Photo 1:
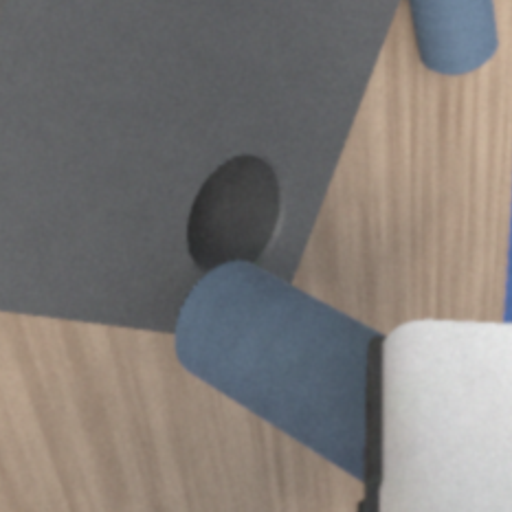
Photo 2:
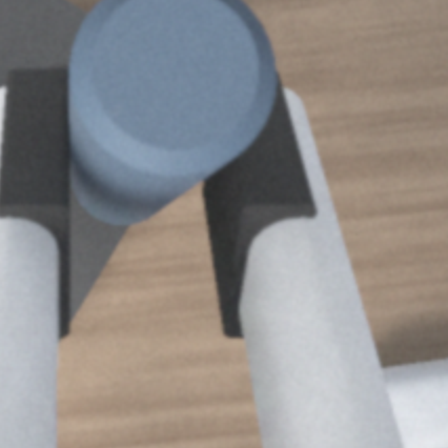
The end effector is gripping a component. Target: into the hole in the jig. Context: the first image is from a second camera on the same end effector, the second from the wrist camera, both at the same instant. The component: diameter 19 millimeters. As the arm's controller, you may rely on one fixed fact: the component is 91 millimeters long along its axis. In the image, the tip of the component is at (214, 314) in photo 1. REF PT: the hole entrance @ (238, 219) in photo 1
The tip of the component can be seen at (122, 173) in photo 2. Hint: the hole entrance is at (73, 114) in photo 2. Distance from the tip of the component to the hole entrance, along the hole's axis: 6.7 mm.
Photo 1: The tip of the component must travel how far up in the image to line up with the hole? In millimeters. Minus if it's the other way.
+14.8
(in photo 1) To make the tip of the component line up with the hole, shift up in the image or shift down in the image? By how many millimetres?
Up, 14.8 mm
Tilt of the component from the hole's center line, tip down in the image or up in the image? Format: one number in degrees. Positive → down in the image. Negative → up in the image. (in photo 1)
-1.3
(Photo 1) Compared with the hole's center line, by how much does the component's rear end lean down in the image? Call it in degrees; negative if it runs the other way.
+1.3
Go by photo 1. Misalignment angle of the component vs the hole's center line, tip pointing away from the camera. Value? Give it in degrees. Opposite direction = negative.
-1.1
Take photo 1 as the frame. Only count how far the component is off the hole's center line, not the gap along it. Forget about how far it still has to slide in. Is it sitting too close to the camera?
Yes
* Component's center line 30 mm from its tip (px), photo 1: (362, 401)
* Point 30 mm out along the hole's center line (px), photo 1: (384, 288)
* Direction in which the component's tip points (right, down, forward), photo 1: [-0.76, -0.44, 0.47]
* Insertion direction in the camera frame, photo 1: [-0.76, -0.42, 0.49]
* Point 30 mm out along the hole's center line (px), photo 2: (68, 84)
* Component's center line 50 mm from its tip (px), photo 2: (141, 134)
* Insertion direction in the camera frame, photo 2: [0.03, 0.19, 0.98]
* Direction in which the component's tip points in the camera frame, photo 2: [0.00, 0.19, 0.98]
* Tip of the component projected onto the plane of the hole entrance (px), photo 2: (121, 177)
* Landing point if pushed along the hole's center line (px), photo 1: (184, 297)
